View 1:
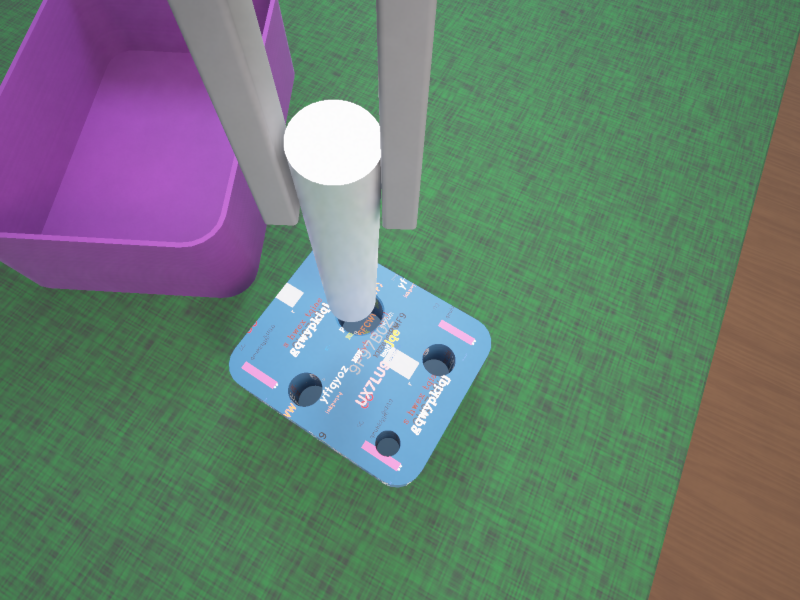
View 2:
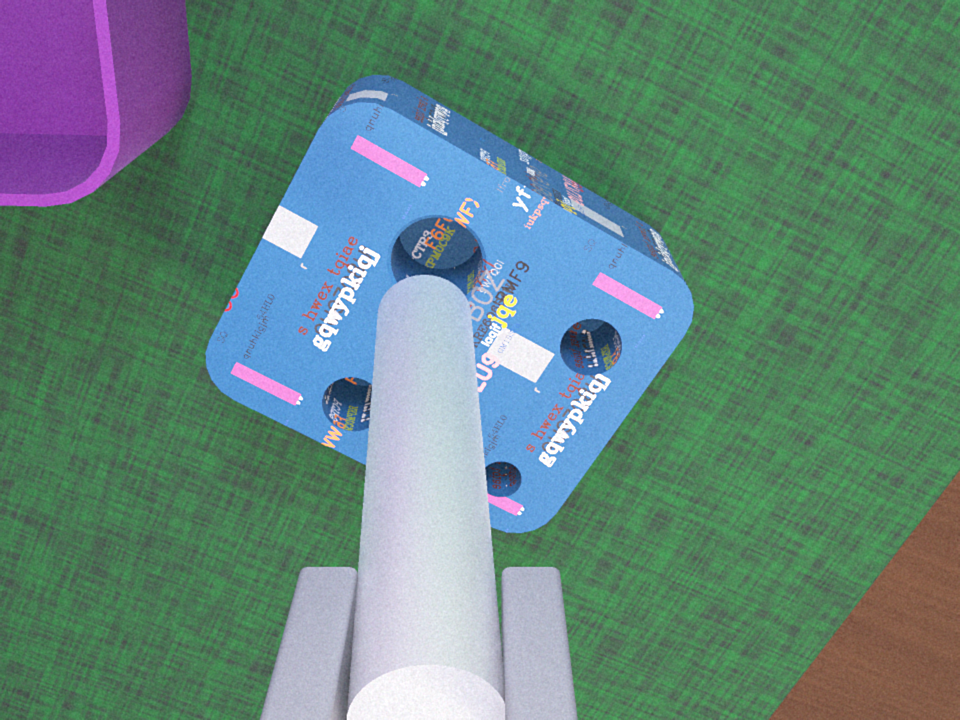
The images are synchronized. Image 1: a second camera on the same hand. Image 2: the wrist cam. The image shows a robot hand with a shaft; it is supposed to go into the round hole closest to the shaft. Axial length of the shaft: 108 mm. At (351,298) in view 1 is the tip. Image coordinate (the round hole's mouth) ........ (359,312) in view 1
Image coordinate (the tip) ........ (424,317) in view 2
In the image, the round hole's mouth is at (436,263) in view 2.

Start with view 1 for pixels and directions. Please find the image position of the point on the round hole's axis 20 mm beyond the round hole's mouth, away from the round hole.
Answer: (357,295)

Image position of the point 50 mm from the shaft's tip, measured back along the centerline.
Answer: (346,252)

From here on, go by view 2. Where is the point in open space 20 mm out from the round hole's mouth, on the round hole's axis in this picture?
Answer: (433,293)

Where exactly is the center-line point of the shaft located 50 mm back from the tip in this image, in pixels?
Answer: (425,452)

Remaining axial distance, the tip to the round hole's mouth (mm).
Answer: 25 mm

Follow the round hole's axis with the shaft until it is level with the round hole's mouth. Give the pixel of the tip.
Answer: (429,277)

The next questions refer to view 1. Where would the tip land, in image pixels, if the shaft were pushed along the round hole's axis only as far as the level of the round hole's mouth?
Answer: (355,319)

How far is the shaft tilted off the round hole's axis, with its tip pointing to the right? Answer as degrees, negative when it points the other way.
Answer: -1

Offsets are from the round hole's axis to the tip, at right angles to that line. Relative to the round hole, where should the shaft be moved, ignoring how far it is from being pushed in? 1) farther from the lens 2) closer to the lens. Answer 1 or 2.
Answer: 1

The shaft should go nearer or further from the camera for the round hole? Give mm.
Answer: Further, 3 mm.

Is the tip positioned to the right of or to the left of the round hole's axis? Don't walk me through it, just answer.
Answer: Left

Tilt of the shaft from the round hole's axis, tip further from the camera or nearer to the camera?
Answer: Further

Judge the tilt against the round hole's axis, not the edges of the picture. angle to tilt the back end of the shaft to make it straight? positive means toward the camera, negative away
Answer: -6°

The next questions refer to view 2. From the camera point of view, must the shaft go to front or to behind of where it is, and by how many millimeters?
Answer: To front, 4 mm

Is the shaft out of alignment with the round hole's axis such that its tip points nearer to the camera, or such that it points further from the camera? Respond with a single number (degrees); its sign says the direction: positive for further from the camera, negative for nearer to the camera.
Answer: -5
